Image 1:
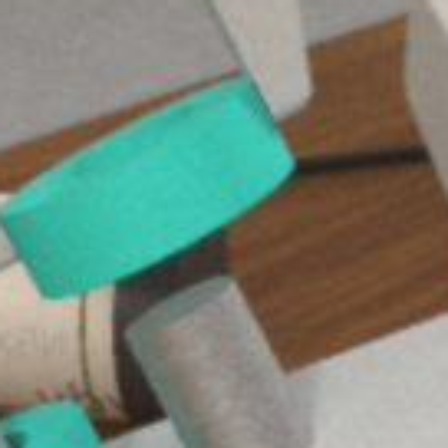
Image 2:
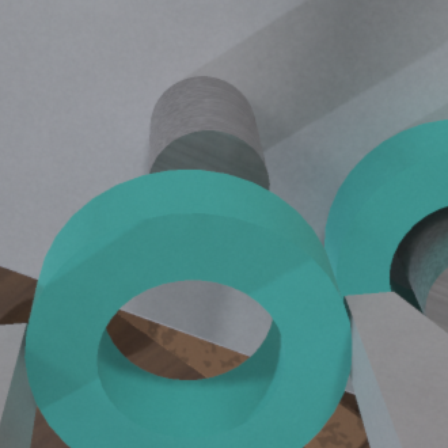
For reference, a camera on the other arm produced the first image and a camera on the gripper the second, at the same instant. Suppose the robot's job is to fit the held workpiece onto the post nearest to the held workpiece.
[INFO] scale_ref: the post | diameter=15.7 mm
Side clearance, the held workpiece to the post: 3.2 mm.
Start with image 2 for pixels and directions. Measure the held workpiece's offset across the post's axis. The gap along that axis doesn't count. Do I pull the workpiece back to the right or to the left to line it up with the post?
right
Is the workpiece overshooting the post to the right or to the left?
left
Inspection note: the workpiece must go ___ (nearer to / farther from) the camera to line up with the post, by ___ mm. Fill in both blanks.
Nearer to, 13.3 mm
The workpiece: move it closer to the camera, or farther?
Closer
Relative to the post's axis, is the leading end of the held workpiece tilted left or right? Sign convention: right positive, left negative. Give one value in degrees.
-0.5
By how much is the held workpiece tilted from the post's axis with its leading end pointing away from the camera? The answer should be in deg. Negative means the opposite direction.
0.0
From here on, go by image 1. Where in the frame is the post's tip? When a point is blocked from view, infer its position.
(178, 306)
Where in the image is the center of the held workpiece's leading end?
(167, 228)
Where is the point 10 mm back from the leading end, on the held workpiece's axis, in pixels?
(132, 163)
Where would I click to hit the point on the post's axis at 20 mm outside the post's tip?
(106, 168)
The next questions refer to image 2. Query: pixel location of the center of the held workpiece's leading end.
(189, 309)
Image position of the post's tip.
(209, 189)
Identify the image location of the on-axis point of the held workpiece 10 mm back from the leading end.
(191, 350)
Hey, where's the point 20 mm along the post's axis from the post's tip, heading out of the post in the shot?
(215, 260)
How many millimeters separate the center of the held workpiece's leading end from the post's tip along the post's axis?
7.4 mm
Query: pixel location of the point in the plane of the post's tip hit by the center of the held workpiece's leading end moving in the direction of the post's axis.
(188, 282)
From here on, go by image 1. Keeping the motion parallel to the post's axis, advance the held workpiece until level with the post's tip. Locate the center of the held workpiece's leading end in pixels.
(192, 276)
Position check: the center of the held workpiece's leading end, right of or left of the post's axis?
right
